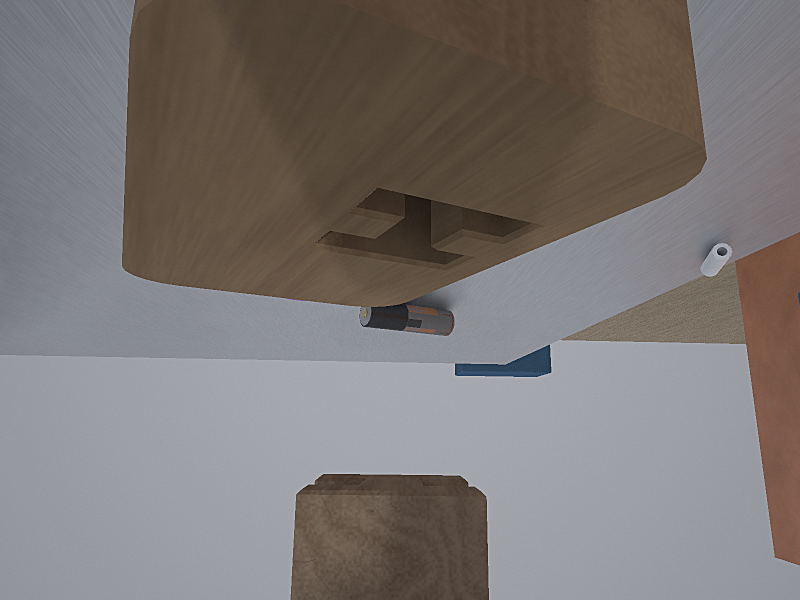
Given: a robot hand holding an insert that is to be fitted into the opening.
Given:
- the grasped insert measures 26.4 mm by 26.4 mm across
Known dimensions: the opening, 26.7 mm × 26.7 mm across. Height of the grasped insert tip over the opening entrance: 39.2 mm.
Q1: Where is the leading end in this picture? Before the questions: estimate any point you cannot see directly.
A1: (391, 481)

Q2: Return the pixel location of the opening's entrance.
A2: (418, 237)

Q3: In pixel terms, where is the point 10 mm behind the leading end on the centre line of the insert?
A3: (390, 547)

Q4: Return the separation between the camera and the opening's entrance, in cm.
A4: 9.0 cm

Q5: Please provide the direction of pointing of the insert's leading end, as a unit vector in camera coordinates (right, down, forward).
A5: [0.01, -0.97, 0.23]

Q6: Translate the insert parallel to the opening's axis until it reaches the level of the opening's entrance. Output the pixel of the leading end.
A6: (395, 251)

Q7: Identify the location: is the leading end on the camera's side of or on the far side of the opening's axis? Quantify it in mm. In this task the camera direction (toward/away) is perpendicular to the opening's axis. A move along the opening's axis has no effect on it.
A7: 8 mm to the far side

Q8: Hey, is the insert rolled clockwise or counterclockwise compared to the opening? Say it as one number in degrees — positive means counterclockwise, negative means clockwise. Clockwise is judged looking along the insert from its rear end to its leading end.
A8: 26

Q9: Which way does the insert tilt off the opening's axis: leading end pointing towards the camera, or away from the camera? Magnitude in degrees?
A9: 0°

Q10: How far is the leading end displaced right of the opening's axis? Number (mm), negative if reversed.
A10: -4

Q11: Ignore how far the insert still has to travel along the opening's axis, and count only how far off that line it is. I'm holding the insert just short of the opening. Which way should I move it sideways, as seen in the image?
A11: Right.

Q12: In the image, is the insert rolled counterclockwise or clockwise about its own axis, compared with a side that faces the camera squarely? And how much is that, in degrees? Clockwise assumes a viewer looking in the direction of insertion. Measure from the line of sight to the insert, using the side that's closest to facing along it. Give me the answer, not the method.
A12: 0°
